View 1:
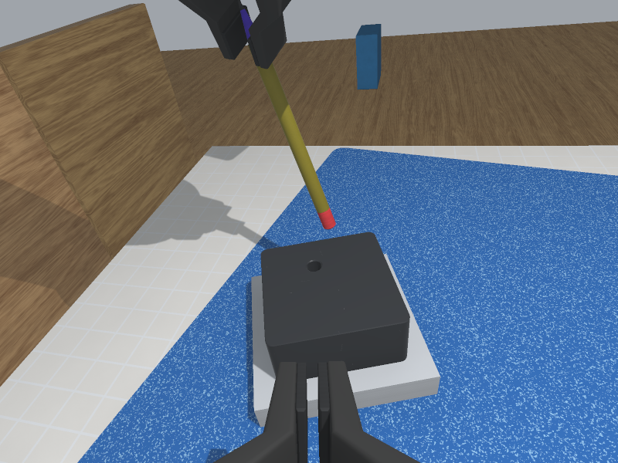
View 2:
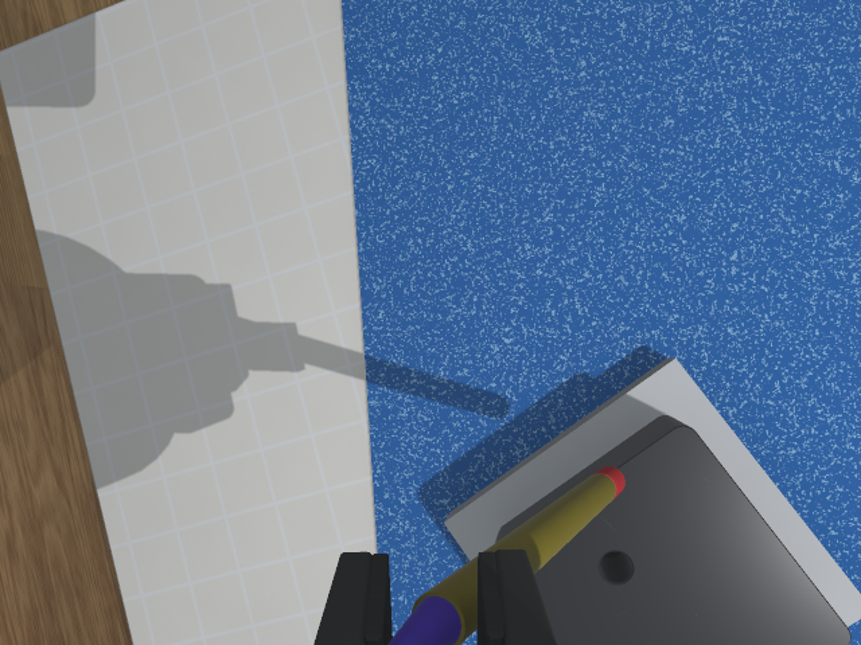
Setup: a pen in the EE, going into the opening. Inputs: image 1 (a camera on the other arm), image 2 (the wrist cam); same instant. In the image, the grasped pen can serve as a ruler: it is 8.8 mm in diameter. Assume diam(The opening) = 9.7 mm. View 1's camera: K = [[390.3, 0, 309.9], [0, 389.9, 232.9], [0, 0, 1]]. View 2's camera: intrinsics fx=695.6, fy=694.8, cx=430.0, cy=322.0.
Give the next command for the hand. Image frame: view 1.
Swing the pen's back end 14° to the right and 8° toward the viewer, pivoting on its leading end. Move the pen 13 mm to the left and 26 mm toward the viewer. Then push it straight in.
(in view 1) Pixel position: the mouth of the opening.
(314, 265)
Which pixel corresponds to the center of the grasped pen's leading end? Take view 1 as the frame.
(330, 226)
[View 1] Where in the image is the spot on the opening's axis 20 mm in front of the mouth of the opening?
(310, 241)
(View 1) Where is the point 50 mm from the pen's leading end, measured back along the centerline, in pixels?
(303, 160)
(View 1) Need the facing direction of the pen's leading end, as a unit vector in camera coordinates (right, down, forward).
[0.35, 0.80, 0.48]
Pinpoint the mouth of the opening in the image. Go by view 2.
(616, 567)
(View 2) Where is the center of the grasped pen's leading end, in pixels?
(610, 480)
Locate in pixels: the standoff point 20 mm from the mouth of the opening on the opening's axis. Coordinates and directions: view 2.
(622, 589)
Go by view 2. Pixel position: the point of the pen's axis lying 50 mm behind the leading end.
(565, 517)
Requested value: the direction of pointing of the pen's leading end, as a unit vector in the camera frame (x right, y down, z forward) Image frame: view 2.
[0.45, 0.03, 0.89]
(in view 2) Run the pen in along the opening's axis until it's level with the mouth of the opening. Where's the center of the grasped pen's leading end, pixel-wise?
(608, 474)
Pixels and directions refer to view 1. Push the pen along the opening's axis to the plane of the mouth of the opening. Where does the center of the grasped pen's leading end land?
(331, 237)
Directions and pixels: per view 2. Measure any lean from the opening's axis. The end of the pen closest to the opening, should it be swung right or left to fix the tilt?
It should be swung left.
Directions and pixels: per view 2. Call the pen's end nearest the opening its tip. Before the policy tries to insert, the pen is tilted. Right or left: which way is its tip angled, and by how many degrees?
Right, 16 degrees
